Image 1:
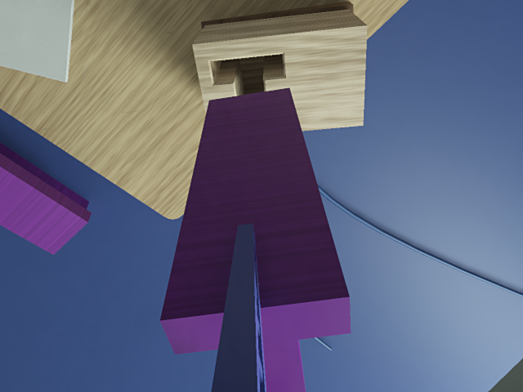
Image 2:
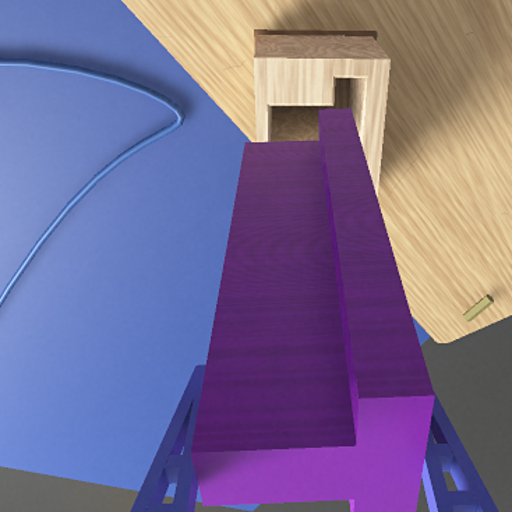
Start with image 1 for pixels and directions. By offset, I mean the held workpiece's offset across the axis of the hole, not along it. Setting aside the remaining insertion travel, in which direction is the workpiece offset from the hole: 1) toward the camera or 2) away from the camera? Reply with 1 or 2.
2
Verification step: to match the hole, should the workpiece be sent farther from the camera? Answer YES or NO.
NO
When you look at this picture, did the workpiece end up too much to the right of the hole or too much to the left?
right
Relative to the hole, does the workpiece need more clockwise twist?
Yes.
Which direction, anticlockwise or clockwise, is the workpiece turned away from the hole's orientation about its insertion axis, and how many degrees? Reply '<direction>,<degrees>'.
anticlockwise,2
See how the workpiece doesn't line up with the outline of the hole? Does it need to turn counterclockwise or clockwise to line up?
clockwise
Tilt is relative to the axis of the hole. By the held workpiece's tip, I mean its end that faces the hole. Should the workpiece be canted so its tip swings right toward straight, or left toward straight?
Right
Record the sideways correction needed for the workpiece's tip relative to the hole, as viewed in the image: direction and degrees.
Right, 3°
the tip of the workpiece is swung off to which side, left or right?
left
